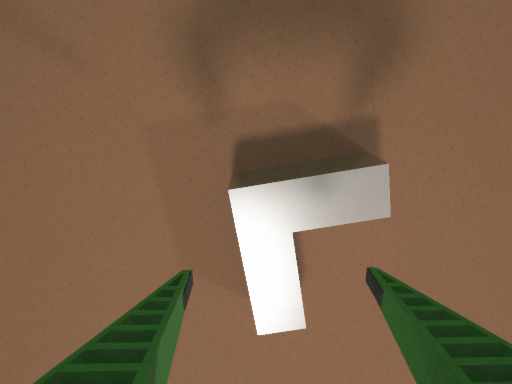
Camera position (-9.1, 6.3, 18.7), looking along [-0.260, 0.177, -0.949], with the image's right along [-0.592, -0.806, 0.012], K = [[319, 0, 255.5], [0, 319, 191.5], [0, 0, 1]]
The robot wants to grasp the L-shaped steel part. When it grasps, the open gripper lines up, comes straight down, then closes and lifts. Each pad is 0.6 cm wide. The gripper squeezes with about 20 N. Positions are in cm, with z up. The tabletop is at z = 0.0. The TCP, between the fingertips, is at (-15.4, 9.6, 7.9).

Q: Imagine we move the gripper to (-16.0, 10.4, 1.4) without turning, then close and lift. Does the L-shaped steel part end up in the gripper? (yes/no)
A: yes

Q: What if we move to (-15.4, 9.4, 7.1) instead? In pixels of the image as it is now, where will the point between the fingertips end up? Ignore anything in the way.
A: (282, 262)

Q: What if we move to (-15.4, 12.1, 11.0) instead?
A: (223, 372)

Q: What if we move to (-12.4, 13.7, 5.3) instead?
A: (166, 245)

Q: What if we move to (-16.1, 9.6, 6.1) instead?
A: (285, 264)

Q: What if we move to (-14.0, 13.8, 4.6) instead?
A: (189, 261)

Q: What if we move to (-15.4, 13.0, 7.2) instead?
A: (213, 307)

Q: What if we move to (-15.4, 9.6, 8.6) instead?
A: (281, 286)
